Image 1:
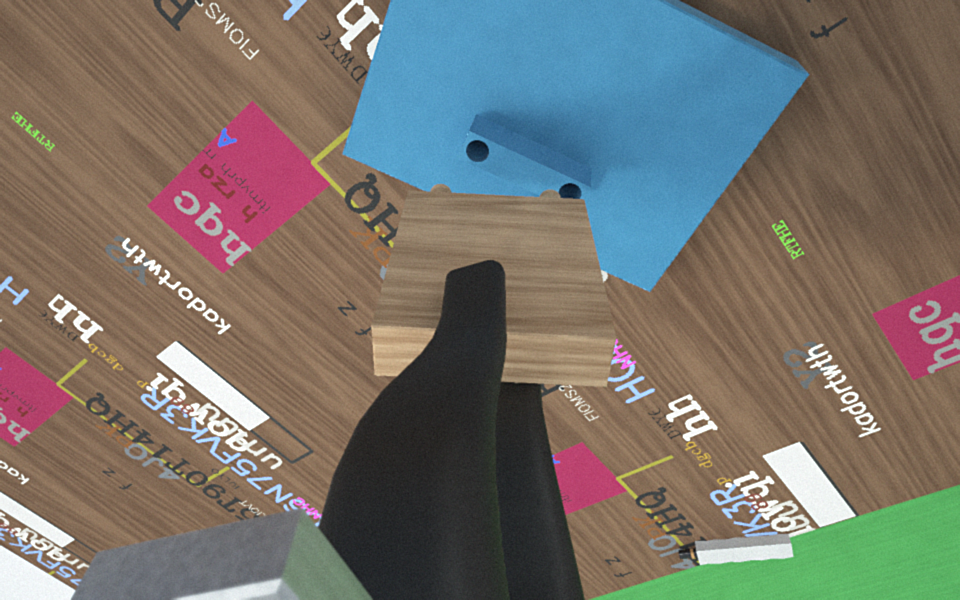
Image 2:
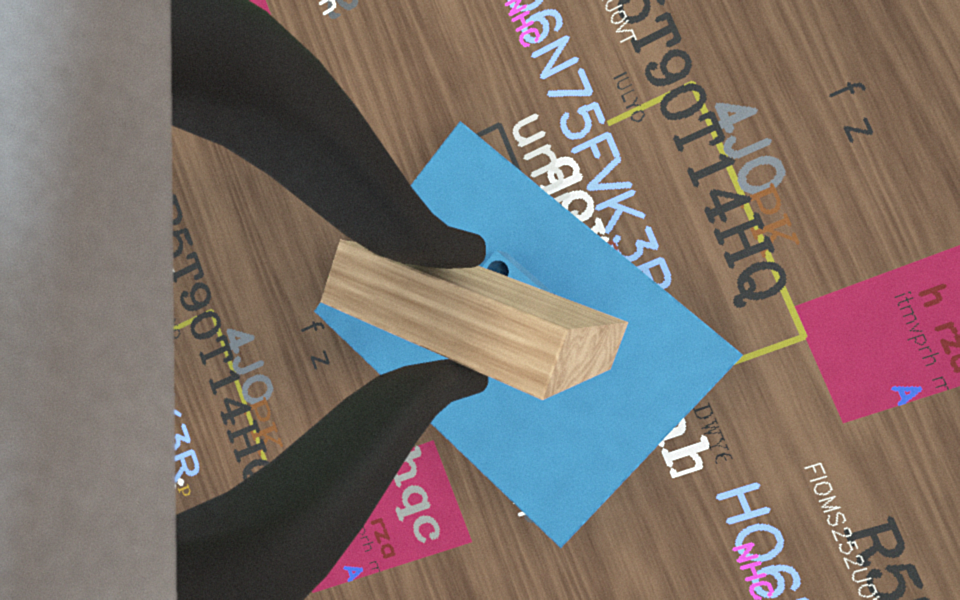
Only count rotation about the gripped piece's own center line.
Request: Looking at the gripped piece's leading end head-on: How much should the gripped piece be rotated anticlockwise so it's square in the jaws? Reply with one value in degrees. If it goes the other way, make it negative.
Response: -22
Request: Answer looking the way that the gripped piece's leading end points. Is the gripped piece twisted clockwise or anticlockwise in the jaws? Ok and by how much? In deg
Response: 22 degrees clockwise
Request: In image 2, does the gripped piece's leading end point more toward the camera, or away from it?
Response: Away
